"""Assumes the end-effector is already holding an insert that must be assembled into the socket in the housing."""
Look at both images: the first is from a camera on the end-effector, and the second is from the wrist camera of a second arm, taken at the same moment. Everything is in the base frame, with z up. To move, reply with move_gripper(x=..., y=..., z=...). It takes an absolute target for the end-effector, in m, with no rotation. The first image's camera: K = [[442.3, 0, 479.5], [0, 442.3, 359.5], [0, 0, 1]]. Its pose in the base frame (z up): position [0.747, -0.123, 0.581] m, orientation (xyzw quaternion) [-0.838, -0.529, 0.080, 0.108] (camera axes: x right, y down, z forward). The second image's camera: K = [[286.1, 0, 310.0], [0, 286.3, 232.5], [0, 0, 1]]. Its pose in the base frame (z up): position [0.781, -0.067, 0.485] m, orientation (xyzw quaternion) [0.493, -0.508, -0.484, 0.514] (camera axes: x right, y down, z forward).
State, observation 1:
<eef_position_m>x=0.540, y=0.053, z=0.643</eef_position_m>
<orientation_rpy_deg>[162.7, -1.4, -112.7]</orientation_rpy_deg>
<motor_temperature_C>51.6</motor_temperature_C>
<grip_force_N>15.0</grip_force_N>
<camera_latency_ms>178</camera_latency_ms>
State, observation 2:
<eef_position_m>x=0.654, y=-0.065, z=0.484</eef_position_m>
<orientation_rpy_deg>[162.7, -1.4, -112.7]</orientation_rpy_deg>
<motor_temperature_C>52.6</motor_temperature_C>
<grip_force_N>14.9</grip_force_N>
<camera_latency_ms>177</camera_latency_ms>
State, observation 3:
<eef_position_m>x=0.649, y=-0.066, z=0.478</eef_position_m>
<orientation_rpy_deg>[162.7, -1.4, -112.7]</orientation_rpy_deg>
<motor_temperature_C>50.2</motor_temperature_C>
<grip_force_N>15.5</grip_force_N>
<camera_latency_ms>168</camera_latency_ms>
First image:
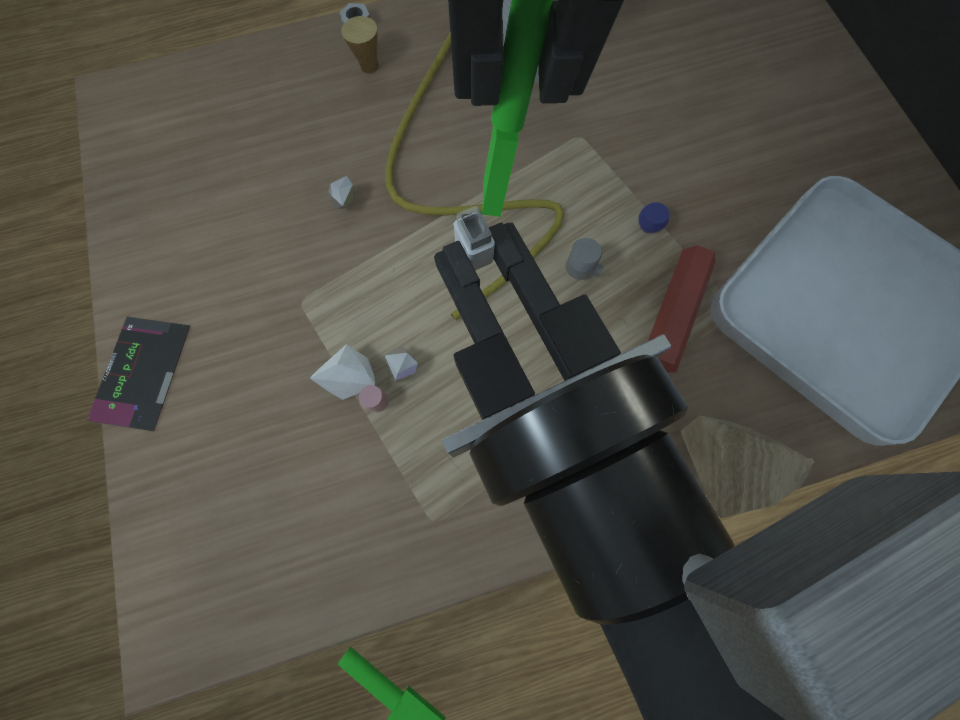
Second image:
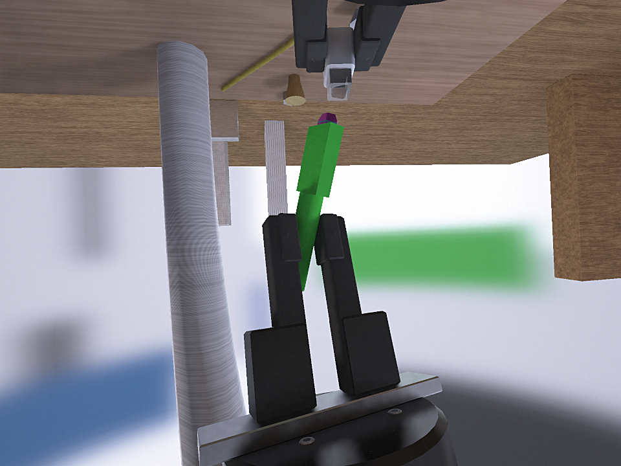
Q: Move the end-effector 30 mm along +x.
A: move_gripper(x=0.679, y=-0.066, z=0.478)

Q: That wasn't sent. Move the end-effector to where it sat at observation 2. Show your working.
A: Now at x=0.649, y=-0.066, z=0.478
Move by x=0.005, y=0.001, z=0.006
x: 0.649 + 0.005 = 0.654
y: -0.066 + 0.001 = -0.065
z: 0.478 + 0.006 = 0.484
Final answer: move_gripper(x=0.654, y=-0.065, z=0.484)

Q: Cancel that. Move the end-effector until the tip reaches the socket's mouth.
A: move_gripper(x=0.646, y=-0.072, z=0.467)
